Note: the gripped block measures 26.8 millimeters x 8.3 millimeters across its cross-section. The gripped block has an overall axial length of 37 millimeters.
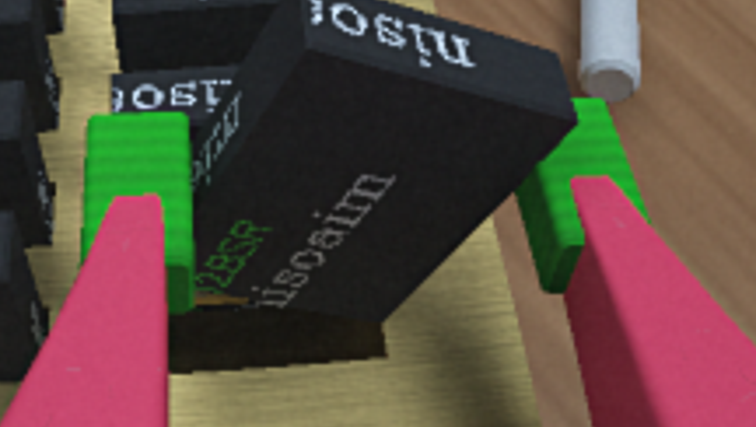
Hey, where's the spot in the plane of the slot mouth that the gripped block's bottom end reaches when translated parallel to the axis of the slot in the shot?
(266, 301)
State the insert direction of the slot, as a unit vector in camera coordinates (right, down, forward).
[0.07, 0.70, 0.71]
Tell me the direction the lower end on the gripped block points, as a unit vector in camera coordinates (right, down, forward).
[-0.36, 0.64, 0.68]
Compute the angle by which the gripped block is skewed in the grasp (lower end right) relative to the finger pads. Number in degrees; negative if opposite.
-22.4
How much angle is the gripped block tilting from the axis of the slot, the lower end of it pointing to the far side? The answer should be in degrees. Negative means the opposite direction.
0.7
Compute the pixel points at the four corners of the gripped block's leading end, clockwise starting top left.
(150, 220), (367, 264), (375, 320), (150, 280)
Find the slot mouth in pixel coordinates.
(253, 330)
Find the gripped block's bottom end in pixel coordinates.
(265, 272)
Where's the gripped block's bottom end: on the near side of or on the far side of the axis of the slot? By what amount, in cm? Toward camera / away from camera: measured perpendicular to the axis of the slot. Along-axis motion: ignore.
0.4 cm to the far side
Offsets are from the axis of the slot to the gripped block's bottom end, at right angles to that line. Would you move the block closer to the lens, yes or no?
Yes
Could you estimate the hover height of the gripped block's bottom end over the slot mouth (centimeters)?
0.6
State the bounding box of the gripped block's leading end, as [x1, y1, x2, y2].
[150, 220, 375, 320]
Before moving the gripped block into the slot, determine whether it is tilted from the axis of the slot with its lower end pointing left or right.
left
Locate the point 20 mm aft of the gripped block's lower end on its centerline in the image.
(355, 162)
